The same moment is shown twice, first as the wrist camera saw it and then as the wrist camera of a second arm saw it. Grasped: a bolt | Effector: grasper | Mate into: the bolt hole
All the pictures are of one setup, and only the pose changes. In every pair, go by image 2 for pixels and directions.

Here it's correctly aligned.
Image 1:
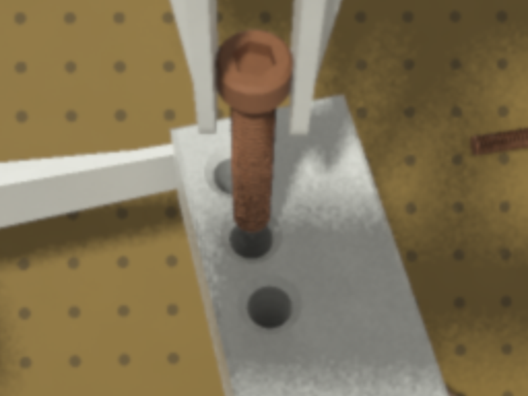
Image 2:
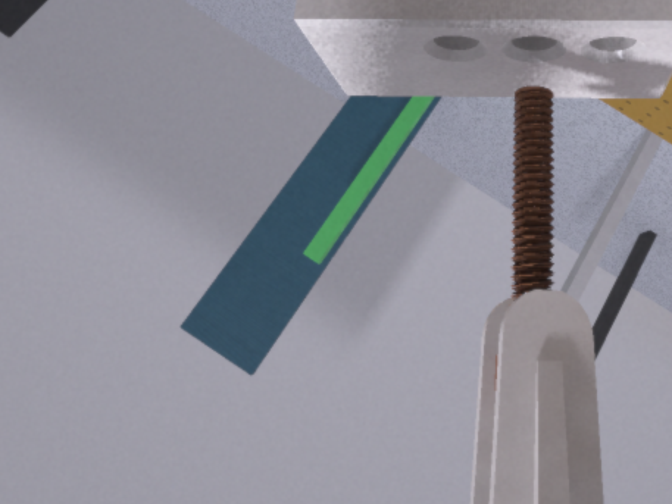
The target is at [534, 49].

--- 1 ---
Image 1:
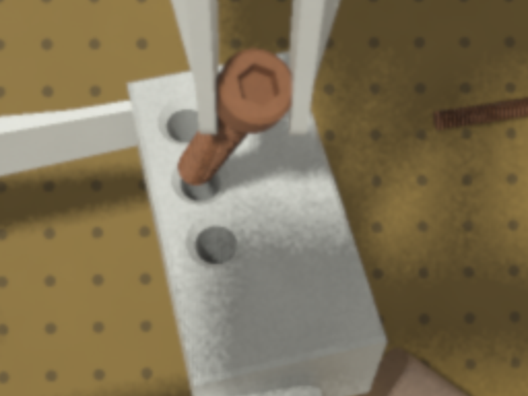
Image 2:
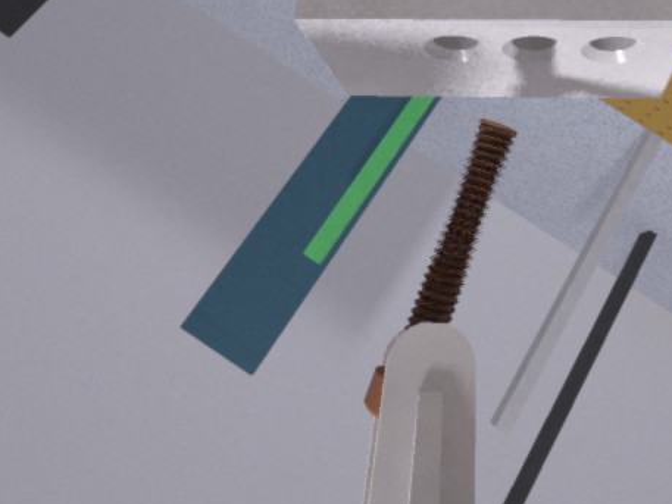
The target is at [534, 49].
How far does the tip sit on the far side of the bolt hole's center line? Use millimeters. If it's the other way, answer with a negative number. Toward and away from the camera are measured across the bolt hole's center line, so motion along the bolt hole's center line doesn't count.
-1.2
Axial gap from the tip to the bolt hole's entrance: 12.5 mm

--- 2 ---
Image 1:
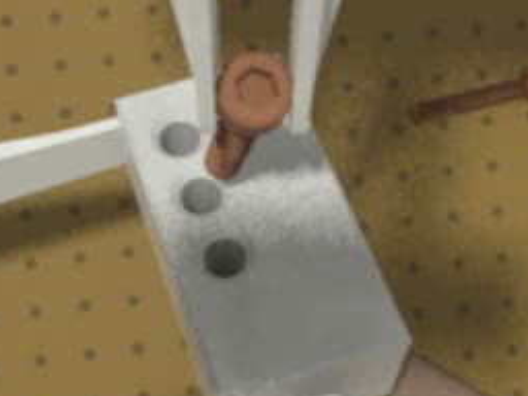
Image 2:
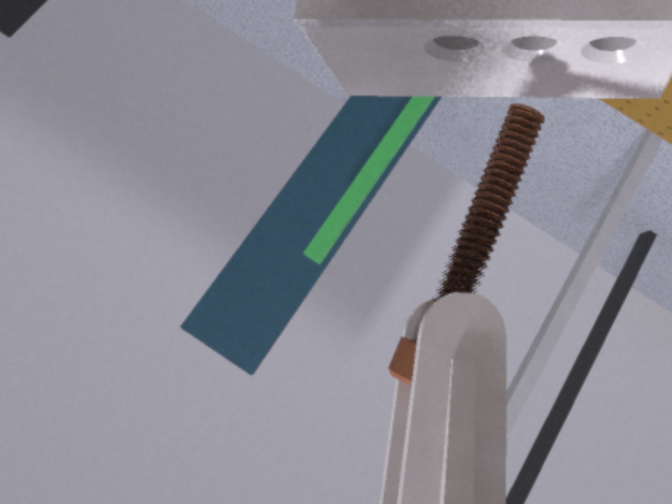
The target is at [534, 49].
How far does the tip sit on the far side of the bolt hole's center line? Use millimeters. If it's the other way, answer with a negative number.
3.5
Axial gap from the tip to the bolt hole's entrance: 8.7 mm
